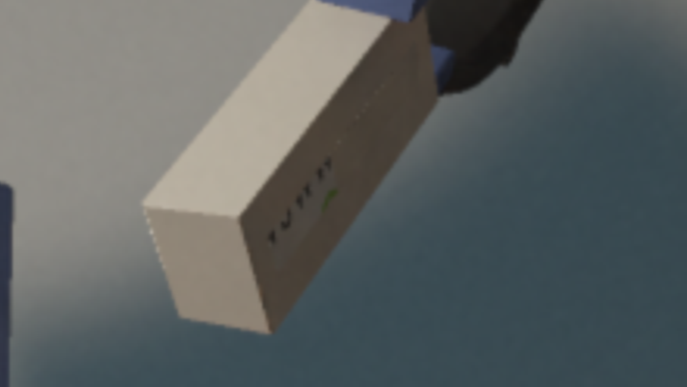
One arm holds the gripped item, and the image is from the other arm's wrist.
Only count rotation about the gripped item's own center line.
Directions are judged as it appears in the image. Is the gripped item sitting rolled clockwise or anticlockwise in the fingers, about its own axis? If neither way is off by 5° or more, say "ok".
Anticlockwise
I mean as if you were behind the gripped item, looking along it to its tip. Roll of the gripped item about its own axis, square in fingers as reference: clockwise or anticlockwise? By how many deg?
17° clockwise
